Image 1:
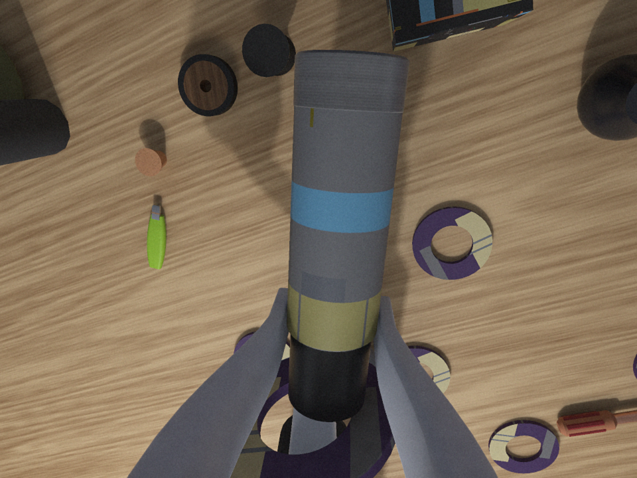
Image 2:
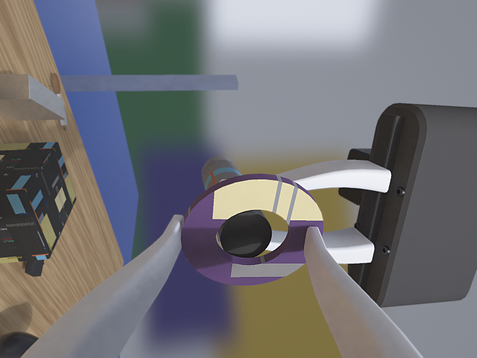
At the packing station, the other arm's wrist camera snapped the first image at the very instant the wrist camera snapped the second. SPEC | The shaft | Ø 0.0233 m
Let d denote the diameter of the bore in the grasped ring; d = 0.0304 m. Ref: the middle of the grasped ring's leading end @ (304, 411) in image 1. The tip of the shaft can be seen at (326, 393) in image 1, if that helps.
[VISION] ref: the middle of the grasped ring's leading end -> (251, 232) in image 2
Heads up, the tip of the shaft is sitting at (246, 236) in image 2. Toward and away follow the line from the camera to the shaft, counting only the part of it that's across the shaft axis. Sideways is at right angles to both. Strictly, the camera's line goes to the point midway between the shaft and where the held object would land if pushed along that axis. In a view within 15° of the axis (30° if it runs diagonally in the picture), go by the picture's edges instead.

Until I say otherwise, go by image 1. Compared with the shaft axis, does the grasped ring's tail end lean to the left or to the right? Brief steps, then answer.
Leading end at (304, 411)
10 mm back along its center line: (311, 434)
If it were straight, that would be at (303, 436)
The difference has a component of 7.9 px to the right
At about 3.12 px/mm, that's 7.9 / 3.12 = 2.5 mm
Its tail end leans asin(2.5 / 10) = 14° that way, so its leading end points to the left
Final answer: right

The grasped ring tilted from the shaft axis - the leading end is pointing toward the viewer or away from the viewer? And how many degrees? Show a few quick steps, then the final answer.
Leading end at (304, 411)
10 mm back along its center line: (311, 434)
If it were straight, that would be at (303, 436)
The difference has a component of 1.5 px away from the viewer
At about 2.47 px/mm, that's 1.5 / 2.47 = 0.6 mm
Its tail end leans asin(0.6 / 10) = 3° that way, so its leading end points toward the viewer
Final answer: 3 degrees toward

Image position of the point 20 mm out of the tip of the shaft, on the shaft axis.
(322, 444)

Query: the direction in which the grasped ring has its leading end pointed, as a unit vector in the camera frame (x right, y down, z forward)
[-0.20, -0.91, -0.37]

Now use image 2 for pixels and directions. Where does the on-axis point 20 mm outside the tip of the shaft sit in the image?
(257, 262)

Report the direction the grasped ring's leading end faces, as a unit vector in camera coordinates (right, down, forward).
[-0.10, -0.54, 0.83]

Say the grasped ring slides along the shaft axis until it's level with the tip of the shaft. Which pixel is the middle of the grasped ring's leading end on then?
(248, 223)

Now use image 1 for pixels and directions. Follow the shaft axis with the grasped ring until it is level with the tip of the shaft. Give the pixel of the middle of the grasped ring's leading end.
(305, 391)
